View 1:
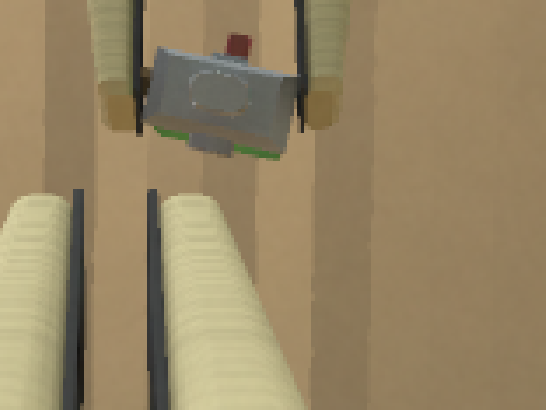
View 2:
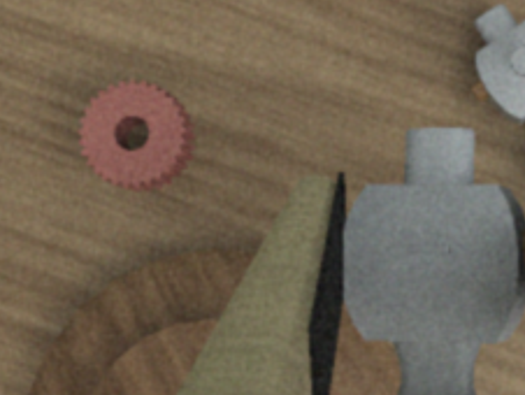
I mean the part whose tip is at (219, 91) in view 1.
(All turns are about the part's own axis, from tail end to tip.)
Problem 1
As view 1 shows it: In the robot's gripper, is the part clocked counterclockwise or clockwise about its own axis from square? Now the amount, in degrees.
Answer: clockwise, 13°
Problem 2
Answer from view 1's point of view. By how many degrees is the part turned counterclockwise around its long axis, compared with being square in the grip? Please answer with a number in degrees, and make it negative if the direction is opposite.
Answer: -13
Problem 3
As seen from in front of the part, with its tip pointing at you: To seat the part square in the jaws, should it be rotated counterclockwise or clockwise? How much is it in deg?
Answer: counterclockwise, 13°
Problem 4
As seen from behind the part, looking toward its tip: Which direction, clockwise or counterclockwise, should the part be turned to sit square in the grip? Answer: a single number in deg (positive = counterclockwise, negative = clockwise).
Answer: -13
